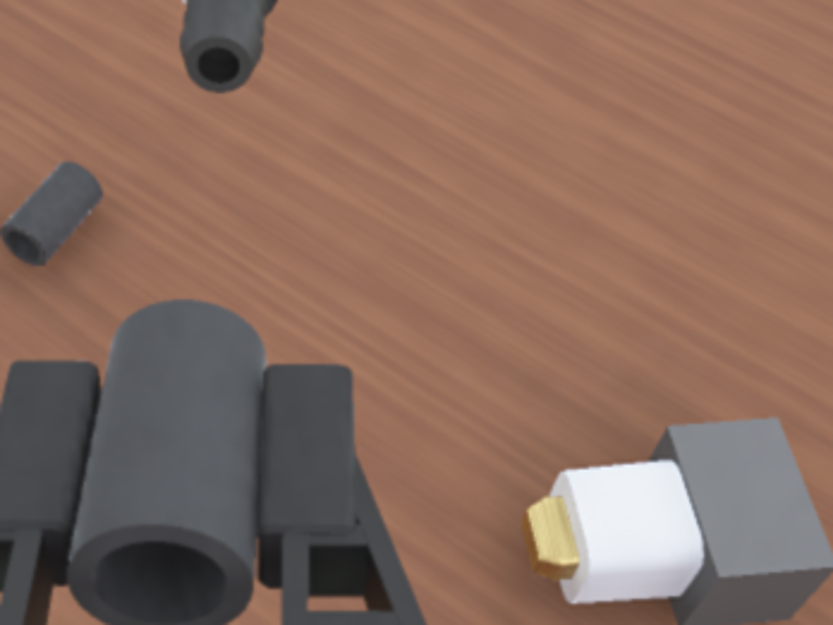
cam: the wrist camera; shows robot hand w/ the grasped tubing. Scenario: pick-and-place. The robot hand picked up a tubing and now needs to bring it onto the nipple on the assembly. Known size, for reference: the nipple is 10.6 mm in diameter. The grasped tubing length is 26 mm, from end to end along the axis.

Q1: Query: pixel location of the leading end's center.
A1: (188, 355)
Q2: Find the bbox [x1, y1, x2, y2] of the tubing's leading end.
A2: [111, 297, 266, 408]
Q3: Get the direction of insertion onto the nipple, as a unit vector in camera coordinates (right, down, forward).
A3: [0.02, -0.64, 0.77]
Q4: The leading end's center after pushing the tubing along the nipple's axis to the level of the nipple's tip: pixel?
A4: (222, 86)
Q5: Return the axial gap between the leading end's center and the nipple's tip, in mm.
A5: 46 mm
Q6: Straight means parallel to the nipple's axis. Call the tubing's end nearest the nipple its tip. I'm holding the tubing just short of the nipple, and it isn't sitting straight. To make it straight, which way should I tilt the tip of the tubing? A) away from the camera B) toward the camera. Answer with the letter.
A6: B
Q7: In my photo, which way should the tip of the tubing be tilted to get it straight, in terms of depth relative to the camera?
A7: Toward the camera
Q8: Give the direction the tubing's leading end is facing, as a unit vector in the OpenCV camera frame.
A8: [0.02, -0.62, 0.79]
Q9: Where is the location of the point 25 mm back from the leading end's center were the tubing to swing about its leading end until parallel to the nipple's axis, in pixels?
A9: (161, 575)
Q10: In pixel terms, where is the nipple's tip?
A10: (218, 65)
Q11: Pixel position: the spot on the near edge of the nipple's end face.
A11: (222, 37)
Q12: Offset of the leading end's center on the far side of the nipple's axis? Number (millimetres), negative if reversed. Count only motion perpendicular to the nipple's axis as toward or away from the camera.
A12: 3
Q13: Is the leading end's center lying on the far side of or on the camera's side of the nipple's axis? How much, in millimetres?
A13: far side, 3 mm
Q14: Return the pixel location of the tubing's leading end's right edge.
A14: (265, 364)
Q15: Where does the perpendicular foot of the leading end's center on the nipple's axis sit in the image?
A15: (183, 332)
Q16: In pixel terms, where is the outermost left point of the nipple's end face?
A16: (185, 60)
